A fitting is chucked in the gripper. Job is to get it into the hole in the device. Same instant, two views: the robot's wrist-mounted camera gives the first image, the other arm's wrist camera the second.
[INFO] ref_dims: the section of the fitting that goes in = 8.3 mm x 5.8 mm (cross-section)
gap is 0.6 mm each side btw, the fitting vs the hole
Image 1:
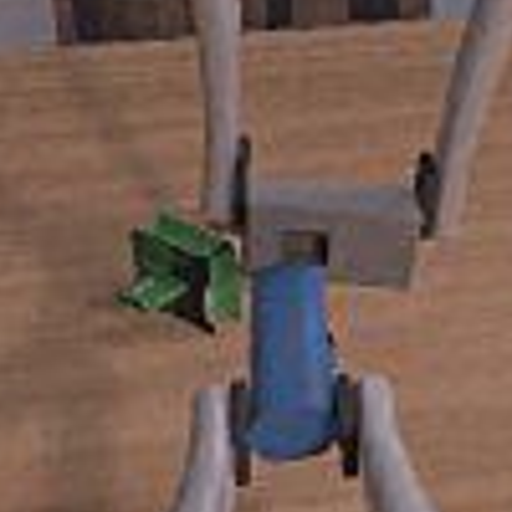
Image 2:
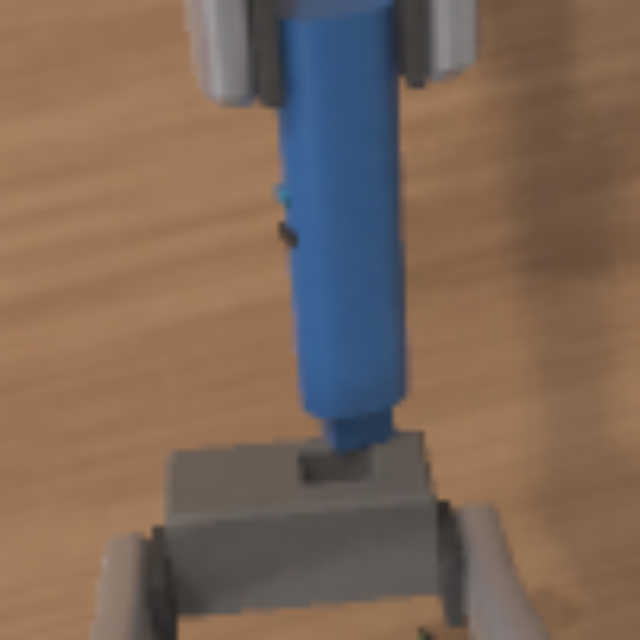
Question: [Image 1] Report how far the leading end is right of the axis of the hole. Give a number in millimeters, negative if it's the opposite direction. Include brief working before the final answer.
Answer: Leading end at (286, 274), hole at (304, 248)
Gap along the axis ≈ 0.2 mm
Pushed straight in, it lands at (286, 274)
Its miss has a component of 19.6 px left
Scale that way ≈ 5.18 px/mm
Offset = 19.6 / 5.18 = 3.8 mm
Final answer: -3.8
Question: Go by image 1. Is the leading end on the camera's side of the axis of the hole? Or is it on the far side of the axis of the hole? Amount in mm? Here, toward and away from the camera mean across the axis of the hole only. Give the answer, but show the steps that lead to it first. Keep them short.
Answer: Image 1: leading end at (286, 274), hole at (304, 248)
Image 2: leading end at (357, 436), hole at (338, 465)
Let g be the gap along the axis, d the offset away from image 1's camera, and s the offset to the right in image 1
s ≈ -3.8 mm
In image 1 it looks 4.7 mm out along the axis: 0.4 g + 0.92 d + 0.02 s = 4.7
In image 2 it looks 3.5 mm out along the axis: 0.82 g + 0.57 d - 0.11 s = 3.5
Solving: g = 0.2 mm, d = 5.1 mm
Final answer: Far side, 5.1 mm
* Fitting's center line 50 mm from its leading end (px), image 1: (292, 410)
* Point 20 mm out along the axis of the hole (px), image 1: (308, 293)
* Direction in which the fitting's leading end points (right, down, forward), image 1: [-0.07, -0.46, 0.89]
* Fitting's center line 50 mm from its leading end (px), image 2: (335, 66)
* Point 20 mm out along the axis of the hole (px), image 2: (328, 329)
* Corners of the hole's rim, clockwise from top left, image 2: (299, 452), (372, 446), (377, 477), (302, 484)
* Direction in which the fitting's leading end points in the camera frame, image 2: [0.03, 0.82, 0.57]
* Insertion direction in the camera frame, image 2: [0.03, 0.81, 0.59]
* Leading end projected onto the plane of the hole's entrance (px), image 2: (357, 437)
